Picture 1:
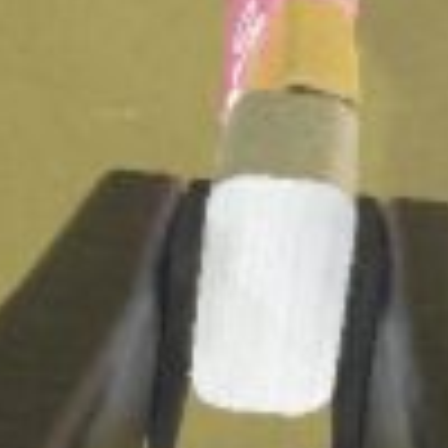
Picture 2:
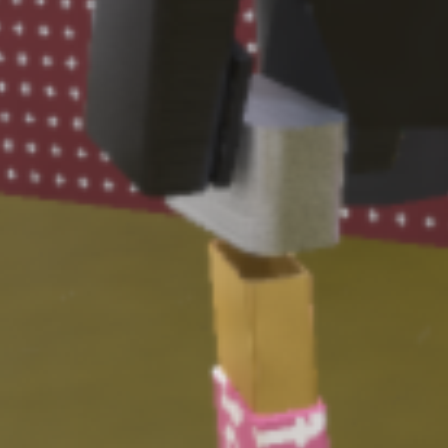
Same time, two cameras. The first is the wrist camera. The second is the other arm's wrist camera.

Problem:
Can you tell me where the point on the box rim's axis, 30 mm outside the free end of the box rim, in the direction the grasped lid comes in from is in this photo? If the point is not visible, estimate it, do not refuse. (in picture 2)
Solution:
x=240, y=22

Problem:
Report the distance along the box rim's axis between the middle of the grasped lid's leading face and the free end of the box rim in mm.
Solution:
4 mm

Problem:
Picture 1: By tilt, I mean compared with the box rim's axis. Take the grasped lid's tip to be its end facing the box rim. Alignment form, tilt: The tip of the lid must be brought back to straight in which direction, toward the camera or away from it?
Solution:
The tip must be brought back 6° toward the camera.

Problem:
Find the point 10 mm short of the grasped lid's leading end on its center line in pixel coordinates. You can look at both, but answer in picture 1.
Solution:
x=276, y=260

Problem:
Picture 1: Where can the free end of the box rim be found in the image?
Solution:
x=290, y=159

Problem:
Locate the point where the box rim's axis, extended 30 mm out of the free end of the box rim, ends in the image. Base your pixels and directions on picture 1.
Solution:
x=297, y=375

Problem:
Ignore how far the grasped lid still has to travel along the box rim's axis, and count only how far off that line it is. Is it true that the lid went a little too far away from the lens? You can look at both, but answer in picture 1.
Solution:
Yes

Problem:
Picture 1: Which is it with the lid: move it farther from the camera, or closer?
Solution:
Move it closer to the camera, 2 mm.

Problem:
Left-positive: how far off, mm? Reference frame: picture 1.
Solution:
1 mm

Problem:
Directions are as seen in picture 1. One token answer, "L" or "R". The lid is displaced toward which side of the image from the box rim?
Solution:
L

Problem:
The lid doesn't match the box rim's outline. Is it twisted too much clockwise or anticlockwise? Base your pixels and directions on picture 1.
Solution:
anticlockwise

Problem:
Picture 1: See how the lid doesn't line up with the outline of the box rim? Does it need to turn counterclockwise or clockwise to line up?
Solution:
clockwise

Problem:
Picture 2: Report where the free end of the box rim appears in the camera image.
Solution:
x=258, y=257

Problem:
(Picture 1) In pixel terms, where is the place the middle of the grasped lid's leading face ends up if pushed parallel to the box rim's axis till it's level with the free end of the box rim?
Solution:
x=282, y=177

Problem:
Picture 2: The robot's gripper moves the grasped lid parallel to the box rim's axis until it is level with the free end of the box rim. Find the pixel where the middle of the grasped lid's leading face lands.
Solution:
x=252, y=252

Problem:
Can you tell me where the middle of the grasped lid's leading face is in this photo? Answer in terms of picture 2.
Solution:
x=250, y=221

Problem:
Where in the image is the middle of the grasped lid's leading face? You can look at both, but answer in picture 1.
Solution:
x=283, y=201

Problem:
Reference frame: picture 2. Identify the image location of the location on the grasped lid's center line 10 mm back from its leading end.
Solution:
x=254, y=146

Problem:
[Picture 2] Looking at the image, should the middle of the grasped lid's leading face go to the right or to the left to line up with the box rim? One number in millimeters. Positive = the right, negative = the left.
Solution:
1

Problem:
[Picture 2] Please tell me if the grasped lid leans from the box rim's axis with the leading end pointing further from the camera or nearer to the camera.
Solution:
further

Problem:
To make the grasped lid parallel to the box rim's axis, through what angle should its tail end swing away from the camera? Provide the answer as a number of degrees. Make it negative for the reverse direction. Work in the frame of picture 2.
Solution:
2
